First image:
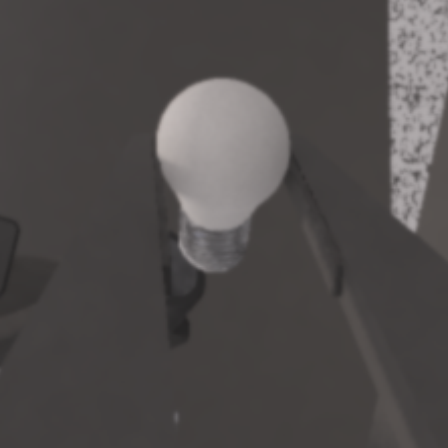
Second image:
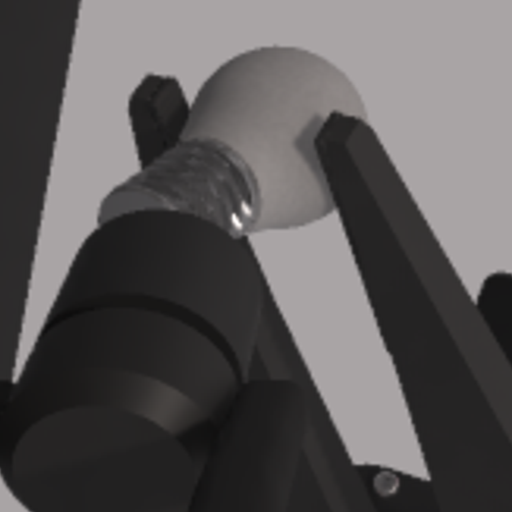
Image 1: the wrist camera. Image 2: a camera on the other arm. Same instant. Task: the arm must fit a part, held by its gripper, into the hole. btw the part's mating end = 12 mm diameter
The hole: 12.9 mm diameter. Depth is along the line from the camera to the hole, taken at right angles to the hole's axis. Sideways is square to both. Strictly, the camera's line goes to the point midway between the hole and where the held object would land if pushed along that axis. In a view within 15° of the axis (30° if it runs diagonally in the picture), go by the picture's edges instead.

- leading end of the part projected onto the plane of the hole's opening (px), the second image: (121, 298)
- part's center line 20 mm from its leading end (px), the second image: (254, 156)
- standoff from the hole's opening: 9.7 mm
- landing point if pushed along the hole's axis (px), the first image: (187, 275)
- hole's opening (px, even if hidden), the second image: (167, 288)
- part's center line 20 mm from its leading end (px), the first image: (220, 167)
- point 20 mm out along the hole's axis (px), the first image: (218, 196)
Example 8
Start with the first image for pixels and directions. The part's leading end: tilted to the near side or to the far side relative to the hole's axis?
far side
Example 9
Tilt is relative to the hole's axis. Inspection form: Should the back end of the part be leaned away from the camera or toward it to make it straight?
The back end should be leaned 15.9° away from the camera.
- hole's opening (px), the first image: (165, 264)
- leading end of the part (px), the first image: (212, 244)
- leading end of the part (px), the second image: (143, 240)
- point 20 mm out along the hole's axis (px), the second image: (204, 178)
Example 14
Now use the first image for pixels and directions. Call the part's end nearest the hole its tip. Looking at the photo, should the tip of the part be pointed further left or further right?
It should be pointed further left.
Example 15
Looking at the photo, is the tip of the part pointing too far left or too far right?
It's pointing too far right.
